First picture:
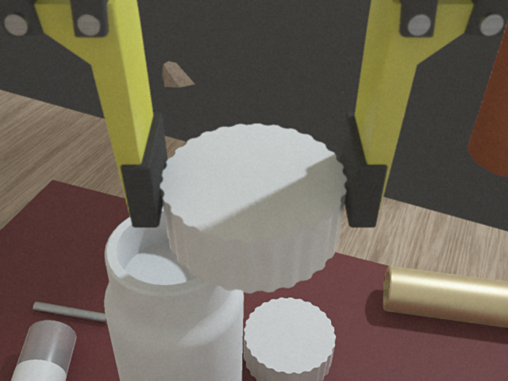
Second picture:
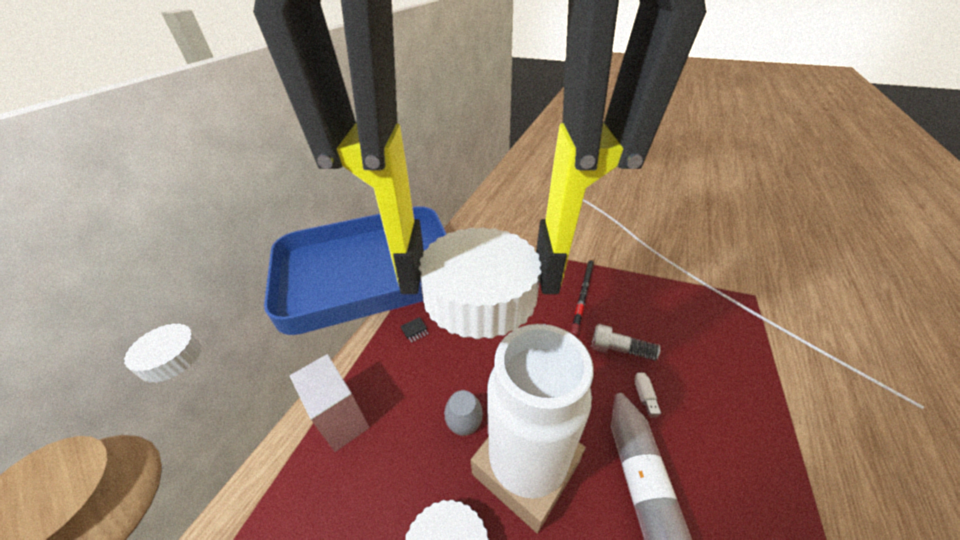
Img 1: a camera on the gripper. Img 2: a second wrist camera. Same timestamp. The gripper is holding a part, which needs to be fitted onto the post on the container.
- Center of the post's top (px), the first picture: (169, 244)
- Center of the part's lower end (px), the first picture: (253, 225)
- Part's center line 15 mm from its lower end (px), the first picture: (253, 188)
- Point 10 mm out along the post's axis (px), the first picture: (168, 224)
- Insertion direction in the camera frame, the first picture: [-0.03, 0.78, 0.63]
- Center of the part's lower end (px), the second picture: (480, 294)
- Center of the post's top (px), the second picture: (543, 361)
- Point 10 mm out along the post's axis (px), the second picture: (545, 349)
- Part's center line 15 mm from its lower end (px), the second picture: (480, 270)
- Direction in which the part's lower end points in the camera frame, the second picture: [0.00, 0.76, 0.65]
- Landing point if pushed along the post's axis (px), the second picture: (481, 330)
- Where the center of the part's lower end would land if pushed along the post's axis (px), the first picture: (251, 285)

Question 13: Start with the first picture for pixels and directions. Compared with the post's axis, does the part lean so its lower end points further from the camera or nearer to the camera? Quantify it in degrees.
2 degrees further

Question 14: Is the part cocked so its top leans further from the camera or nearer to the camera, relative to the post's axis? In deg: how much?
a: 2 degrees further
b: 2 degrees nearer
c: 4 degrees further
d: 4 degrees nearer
b

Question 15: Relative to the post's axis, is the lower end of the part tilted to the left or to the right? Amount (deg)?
2 degrees right

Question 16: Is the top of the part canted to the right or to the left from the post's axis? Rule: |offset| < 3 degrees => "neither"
neither

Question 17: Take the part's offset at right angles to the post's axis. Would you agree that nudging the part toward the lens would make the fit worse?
Yes

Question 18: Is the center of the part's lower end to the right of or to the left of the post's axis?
Right

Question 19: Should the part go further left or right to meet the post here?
left

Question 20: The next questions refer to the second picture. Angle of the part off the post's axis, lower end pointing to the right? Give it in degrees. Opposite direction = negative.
-1
